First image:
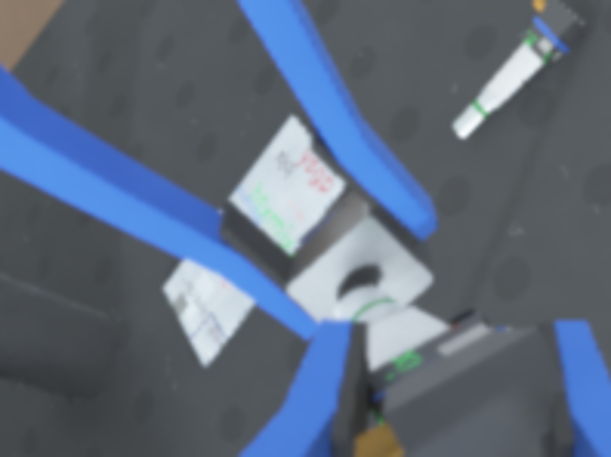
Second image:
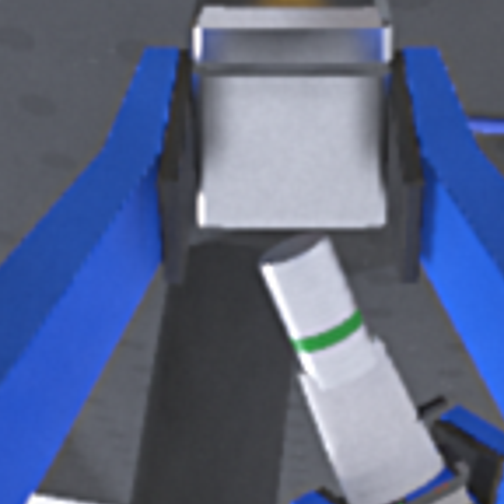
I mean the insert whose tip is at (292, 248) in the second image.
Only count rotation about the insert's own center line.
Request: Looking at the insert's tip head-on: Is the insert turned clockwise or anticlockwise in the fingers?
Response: Clockwise

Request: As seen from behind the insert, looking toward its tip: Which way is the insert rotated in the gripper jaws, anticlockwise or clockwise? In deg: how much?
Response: Anticlockwise, 26°
